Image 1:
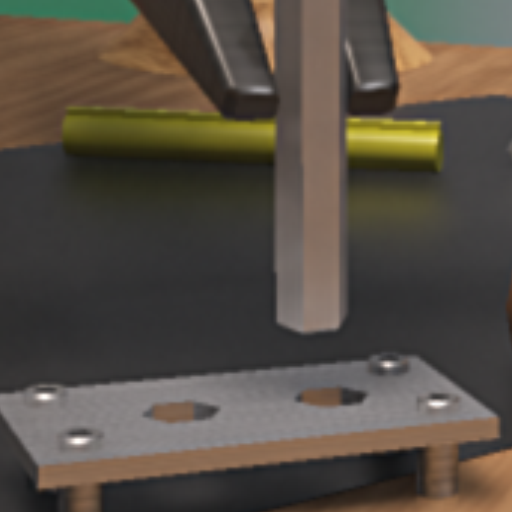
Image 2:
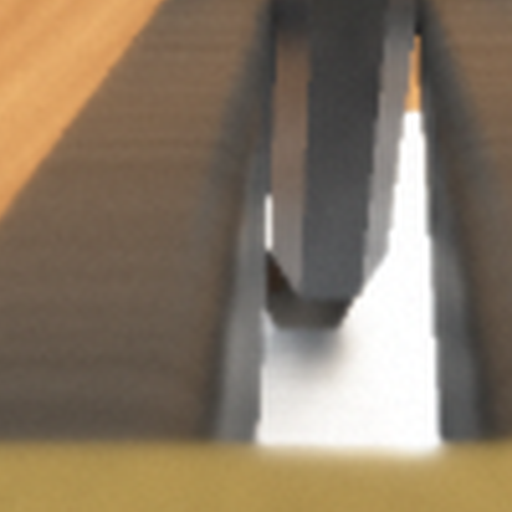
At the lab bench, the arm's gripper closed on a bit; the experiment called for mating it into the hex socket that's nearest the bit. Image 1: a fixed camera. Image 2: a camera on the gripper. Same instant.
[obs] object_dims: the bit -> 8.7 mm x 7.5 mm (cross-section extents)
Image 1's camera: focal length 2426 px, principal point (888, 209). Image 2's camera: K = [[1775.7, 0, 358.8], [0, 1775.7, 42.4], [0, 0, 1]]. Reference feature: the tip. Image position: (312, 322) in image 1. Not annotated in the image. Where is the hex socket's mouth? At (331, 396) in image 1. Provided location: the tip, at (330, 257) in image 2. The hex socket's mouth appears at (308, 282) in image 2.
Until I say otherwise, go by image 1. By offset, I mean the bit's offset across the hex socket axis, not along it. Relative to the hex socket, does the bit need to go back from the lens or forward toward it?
Forward toward the lens, 1 mm.
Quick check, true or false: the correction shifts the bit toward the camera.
True
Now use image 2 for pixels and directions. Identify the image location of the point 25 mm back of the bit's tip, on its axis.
(343, 49)
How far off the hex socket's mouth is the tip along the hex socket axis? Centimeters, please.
0.9 cm
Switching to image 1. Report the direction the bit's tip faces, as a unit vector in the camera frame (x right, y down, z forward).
[-0.07, 0.94, 0.32]
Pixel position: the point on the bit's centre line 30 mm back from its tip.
(311, 84)
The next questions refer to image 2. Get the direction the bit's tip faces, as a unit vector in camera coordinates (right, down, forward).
[-0.05, 0.61, 0.79]
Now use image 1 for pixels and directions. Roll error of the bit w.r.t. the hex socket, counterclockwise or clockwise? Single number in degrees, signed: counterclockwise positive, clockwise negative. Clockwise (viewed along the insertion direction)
+0.5
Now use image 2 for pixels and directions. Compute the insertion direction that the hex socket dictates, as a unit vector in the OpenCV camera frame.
[0.00, 0.51, 0.86]
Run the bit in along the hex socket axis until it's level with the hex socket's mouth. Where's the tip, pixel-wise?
(331, 304)
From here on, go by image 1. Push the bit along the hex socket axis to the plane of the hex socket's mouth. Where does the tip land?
(312, 394)
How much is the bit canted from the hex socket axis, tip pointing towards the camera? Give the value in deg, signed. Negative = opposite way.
-7.3
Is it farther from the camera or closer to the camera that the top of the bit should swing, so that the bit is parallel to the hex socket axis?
Farther
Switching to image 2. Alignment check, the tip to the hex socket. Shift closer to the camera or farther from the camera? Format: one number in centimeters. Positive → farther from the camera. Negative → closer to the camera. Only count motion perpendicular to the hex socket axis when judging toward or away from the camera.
+0.2
